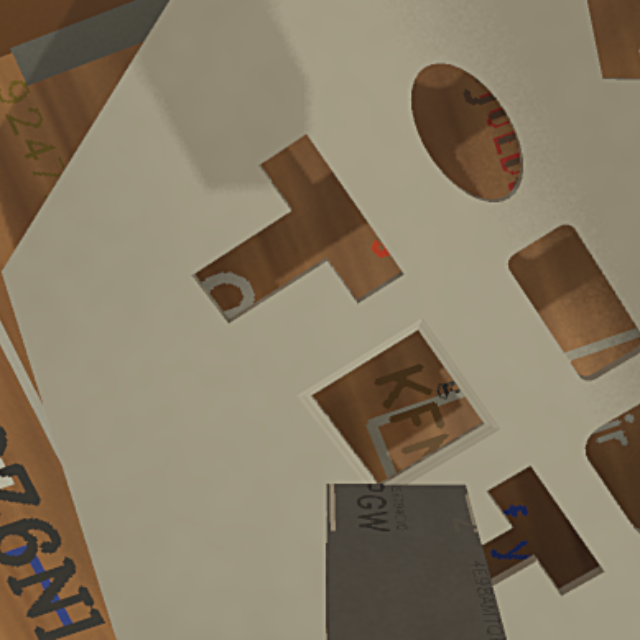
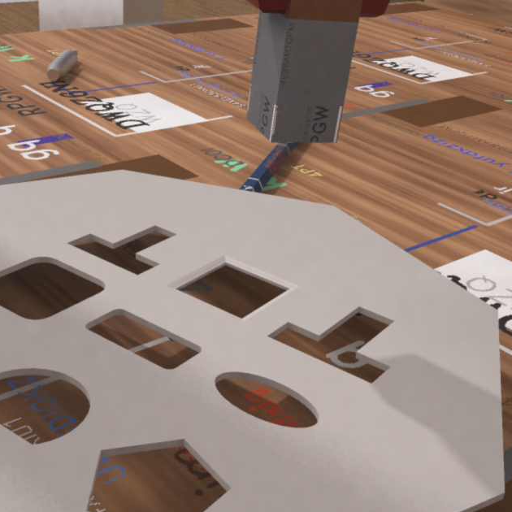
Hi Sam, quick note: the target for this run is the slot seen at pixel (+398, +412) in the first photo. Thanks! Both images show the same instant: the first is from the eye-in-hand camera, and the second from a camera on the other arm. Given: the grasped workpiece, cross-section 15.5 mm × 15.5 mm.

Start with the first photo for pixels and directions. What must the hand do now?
Turn the grasped workpiece 34.0° anticlockwise, as seen from its tail end. Move the grasped workpiece 4.2 mm to the right and 11.3 mm further from the camera. Then slide it straight in.
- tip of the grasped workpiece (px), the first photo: [394, 543]
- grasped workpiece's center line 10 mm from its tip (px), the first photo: [402, 609]
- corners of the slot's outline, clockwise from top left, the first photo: [310, 398], [418, 332], [485, 426], [379, 489]
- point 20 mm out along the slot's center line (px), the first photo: [416, 488]
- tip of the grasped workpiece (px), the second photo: [290, 130]
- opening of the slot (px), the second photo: [233, 285]
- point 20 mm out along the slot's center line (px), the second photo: [239, 213]
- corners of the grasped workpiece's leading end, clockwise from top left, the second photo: [246, 119], [308, 119], [336, 142], [270, 142]
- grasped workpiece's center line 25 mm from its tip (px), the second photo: [308, 13]
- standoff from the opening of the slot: 44.1 mm
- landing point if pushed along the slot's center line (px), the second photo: [271, 303]
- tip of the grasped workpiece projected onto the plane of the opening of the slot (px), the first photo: [361, 356]
